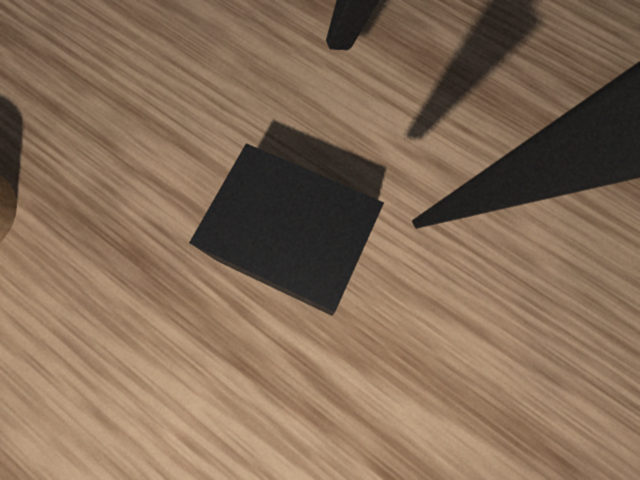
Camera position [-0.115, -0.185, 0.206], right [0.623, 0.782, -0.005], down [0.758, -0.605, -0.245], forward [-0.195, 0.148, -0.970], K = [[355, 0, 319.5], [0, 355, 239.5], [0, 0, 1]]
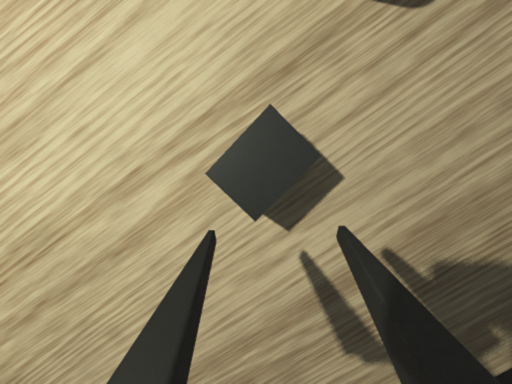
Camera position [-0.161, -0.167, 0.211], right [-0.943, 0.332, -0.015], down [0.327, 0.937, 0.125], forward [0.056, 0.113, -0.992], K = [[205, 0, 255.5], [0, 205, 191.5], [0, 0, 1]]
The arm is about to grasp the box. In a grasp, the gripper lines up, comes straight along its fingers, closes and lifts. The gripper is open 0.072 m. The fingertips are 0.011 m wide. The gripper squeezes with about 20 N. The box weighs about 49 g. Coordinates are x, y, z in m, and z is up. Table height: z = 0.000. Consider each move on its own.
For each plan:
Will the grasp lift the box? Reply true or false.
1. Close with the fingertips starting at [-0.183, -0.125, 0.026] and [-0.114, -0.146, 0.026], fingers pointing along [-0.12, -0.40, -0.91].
false
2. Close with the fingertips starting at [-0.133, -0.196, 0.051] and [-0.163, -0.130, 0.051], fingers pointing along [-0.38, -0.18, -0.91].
false
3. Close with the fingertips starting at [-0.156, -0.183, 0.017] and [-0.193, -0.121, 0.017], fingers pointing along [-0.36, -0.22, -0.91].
false
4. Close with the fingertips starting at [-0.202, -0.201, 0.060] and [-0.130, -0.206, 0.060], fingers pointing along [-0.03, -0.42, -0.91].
false
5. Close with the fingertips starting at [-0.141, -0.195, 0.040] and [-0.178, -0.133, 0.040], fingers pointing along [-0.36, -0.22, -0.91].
true
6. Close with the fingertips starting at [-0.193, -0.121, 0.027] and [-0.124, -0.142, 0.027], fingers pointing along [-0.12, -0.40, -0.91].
false
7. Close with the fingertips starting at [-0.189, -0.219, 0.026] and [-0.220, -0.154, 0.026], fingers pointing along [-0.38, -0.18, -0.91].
true
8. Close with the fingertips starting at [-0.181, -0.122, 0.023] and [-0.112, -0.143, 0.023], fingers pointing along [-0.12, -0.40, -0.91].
false
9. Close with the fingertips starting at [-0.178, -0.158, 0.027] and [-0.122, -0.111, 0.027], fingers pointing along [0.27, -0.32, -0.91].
false
